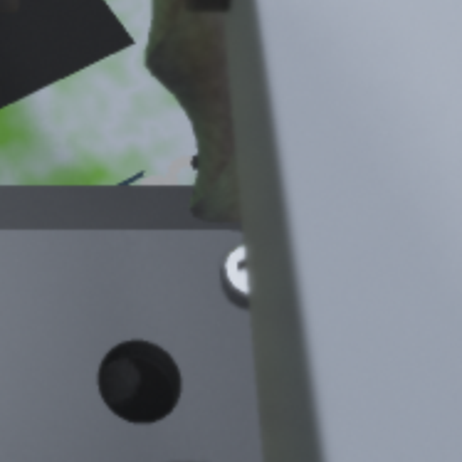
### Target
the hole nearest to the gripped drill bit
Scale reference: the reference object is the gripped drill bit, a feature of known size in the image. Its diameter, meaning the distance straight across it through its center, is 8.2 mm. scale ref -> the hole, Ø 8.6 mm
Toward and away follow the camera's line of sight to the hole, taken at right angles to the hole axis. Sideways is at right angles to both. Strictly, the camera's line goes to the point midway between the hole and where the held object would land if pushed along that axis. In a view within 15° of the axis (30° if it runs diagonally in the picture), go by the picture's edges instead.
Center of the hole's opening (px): [139, 381]
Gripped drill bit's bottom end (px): [235, 203]
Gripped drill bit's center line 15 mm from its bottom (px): [207, 101]
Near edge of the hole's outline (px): [124, 419]

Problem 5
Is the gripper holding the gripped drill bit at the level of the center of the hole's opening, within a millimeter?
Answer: No
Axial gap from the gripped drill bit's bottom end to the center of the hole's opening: 30.3 mm
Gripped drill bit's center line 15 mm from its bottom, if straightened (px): [271, 117]
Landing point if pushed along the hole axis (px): [176, 346]

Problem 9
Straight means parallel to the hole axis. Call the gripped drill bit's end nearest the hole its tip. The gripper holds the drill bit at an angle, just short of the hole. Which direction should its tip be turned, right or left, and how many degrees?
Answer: Left, 21 degrees

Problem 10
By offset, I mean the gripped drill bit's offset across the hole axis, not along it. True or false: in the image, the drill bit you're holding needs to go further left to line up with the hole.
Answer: True

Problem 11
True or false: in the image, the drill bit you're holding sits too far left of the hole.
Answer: False

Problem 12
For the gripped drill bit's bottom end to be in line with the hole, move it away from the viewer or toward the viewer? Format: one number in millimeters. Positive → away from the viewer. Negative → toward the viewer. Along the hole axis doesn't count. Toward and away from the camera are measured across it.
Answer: -5.0

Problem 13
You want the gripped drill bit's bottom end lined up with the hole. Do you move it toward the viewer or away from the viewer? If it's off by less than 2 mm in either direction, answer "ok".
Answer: Toward
